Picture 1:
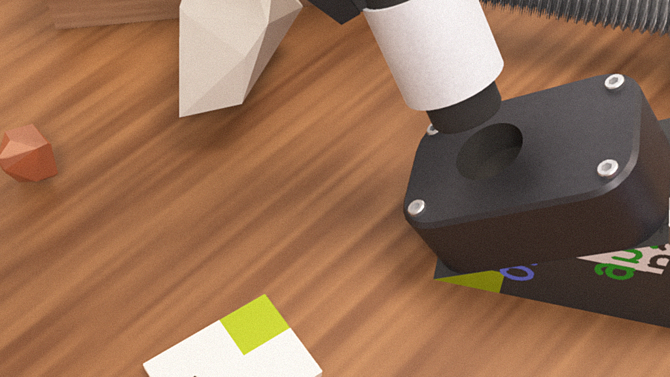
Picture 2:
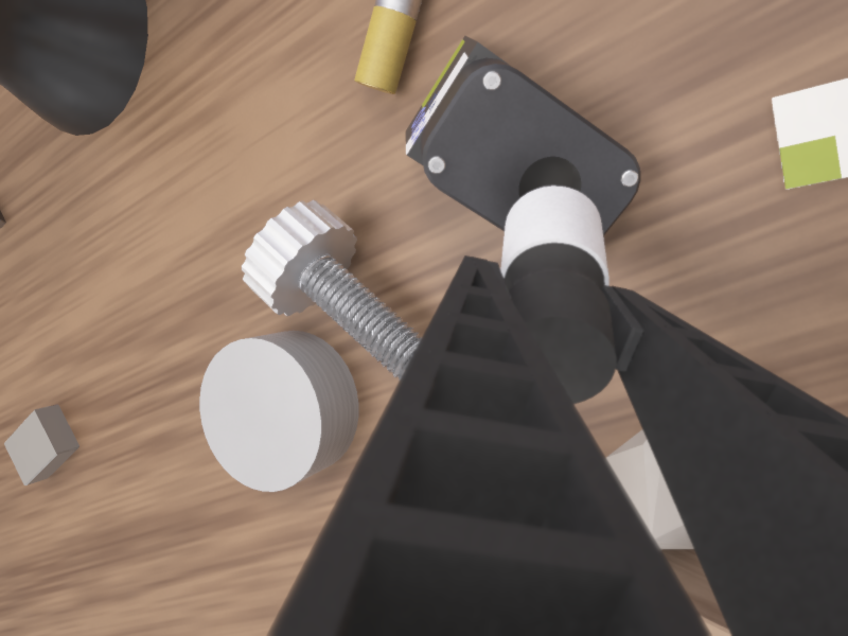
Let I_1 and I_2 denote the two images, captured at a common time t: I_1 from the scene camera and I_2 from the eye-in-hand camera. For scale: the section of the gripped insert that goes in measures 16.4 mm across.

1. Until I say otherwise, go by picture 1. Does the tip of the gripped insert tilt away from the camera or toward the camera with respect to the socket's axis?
toward
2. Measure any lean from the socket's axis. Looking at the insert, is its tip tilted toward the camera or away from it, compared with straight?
toward
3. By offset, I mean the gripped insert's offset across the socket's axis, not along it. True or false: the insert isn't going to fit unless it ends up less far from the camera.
True
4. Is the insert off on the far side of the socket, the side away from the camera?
Yes
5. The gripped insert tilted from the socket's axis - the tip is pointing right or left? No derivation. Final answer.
left
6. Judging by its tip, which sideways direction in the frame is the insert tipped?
Left
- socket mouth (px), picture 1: [488, 150]
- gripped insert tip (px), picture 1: [467, 114]
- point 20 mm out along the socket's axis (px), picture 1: [446, 91]
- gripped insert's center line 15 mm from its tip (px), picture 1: [442, 56]
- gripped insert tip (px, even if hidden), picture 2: [552, 212]
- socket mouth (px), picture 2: [550, 188]
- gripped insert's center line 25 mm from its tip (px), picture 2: [553, 265]
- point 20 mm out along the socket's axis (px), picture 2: [567, 210]
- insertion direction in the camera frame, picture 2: [-0.03, -0.44, 0.90]
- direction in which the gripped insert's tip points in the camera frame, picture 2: [0.16, -0.60, 0.78]
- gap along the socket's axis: 9.0 mm
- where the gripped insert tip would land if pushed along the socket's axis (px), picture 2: [545, 202]
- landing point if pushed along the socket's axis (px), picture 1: [486, 139]
